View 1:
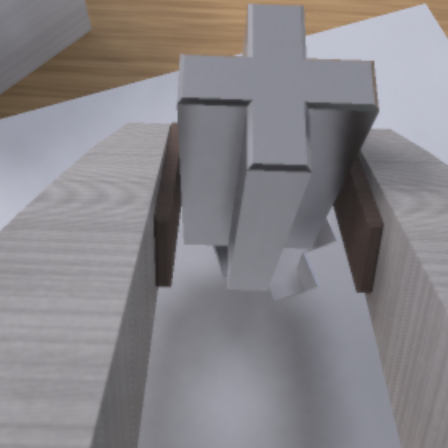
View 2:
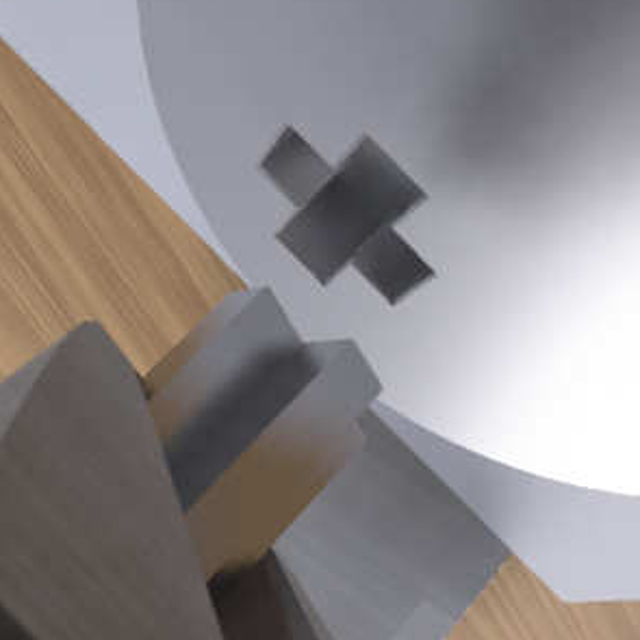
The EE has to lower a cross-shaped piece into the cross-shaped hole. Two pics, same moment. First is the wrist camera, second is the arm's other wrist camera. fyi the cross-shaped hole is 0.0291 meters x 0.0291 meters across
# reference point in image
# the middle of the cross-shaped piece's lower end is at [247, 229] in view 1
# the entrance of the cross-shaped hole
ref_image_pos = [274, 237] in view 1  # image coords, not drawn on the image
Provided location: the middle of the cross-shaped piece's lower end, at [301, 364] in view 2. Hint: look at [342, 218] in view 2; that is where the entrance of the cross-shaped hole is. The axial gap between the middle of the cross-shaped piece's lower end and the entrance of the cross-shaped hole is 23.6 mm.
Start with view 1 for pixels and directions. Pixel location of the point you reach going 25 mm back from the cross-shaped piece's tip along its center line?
[257, 178]
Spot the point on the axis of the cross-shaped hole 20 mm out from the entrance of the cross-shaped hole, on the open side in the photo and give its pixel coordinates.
[282, 205]
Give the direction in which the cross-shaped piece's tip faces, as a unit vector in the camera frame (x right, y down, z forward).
[-0.02, 0.45, 0.89]
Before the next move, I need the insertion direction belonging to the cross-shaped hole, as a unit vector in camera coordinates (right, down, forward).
[0.00, 0.46, 0.89]
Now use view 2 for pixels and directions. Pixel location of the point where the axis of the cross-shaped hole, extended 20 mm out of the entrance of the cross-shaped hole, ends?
[255, 305]
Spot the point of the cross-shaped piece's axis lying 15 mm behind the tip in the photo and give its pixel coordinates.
[229, 438]
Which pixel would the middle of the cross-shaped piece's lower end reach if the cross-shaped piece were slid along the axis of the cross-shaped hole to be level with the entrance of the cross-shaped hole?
[404, 255]
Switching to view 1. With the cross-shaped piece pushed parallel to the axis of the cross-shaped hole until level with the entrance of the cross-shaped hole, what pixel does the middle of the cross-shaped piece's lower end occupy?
[241, 264]
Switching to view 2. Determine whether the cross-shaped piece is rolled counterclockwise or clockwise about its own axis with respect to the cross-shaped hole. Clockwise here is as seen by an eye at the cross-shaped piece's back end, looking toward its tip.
Clockwise
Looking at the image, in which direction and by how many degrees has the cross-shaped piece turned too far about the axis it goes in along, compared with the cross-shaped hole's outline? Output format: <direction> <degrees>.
clockwise 20
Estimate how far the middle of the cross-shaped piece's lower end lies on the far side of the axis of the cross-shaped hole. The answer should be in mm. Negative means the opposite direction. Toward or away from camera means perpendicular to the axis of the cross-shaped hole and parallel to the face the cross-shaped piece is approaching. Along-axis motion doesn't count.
-3.4
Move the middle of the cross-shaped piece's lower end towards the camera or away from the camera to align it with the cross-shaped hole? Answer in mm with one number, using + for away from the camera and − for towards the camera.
3.4
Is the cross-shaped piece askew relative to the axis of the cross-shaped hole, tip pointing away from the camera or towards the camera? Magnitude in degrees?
1 degree away
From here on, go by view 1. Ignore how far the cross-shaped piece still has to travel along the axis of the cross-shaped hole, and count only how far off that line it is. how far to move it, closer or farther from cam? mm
farther, 8.7 mm
